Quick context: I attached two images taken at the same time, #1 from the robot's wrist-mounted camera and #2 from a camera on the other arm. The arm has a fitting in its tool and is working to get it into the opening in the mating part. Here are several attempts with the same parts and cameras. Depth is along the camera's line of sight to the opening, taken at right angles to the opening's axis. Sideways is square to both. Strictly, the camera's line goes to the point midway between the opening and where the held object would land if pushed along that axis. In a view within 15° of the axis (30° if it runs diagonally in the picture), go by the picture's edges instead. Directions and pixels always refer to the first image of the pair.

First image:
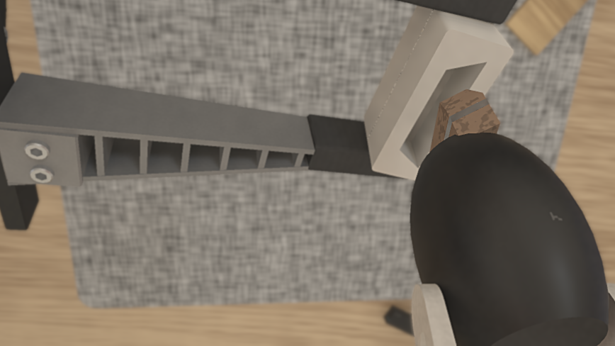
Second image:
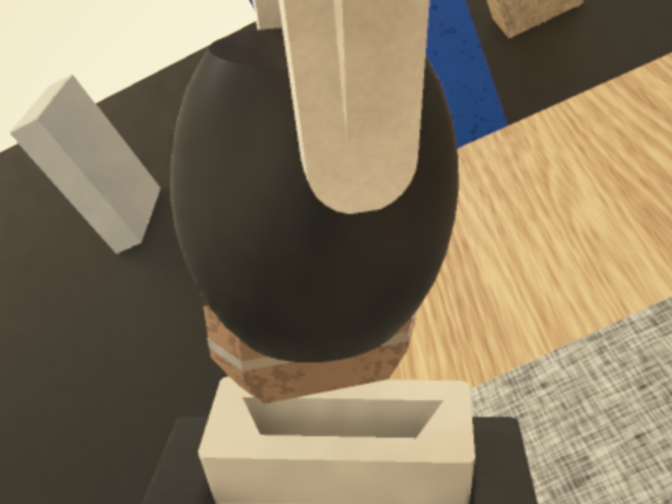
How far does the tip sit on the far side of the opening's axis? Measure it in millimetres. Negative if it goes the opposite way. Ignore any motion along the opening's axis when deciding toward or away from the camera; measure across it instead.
-2.1

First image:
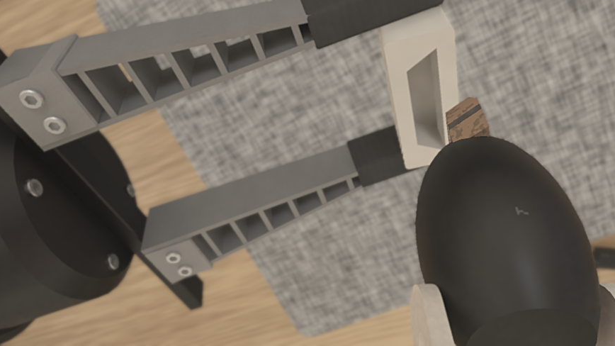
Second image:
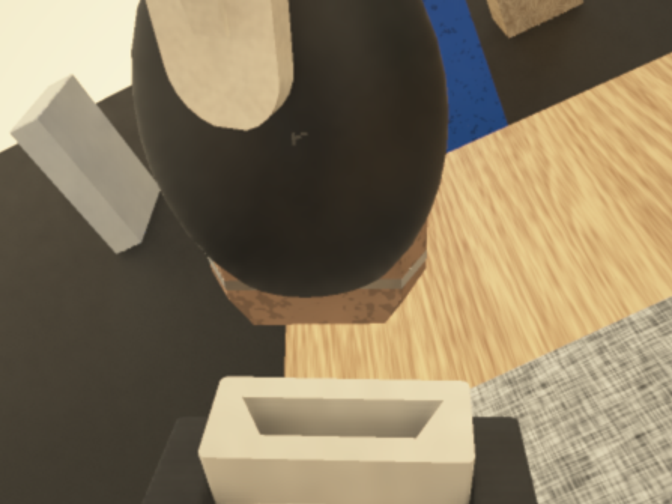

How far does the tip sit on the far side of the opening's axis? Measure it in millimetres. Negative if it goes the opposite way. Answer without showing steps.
-1.2

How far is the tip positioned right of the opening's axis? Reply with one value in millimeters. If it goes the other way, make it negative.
4.3

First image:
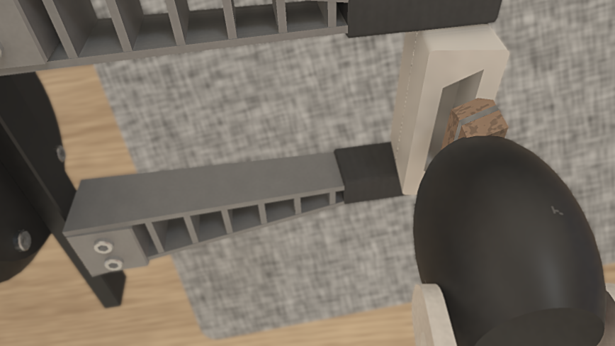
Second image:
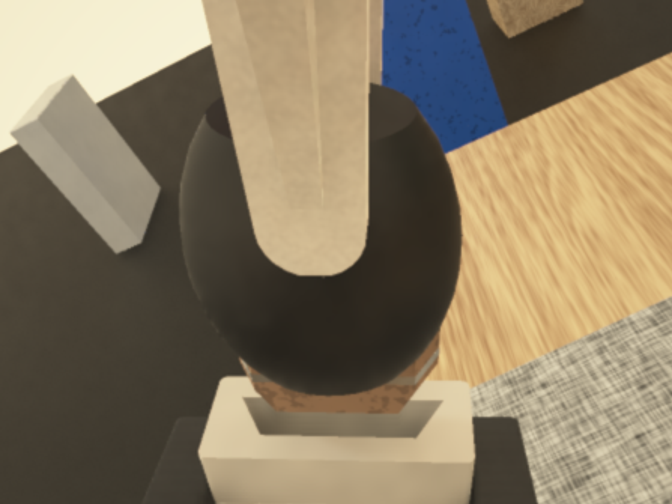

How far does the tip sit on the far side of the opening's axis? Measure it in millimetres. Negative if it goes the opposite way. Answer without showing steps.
0.0

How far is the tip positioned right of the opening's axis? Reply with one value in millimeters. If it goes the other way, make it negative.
0.0

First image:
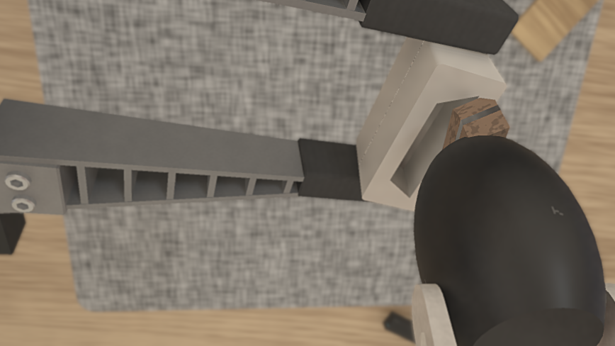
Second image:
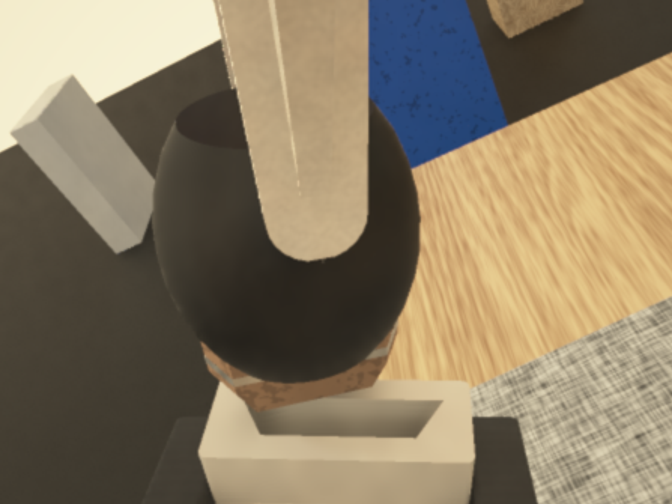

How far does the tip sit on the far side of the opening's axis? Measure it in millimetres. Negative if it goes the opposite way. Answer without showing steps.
-0.6

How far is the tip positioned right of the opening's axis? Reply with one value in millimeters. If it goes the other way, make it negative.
6.3

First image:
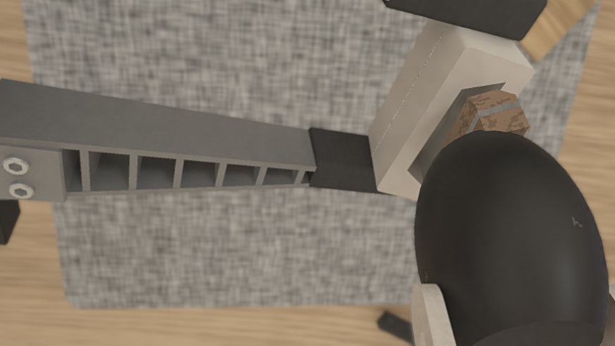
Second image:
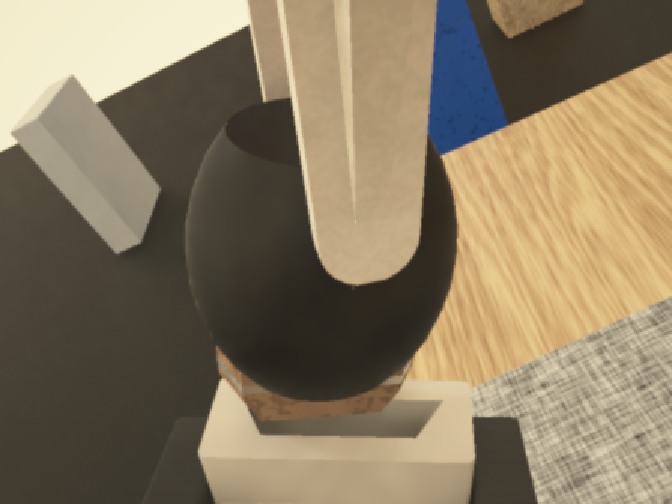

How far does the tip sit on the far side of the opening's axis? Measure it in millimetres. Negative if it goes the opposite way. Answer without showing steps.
-1.1

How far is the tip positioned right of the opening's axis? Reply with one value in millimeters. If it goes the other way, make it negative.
3.3
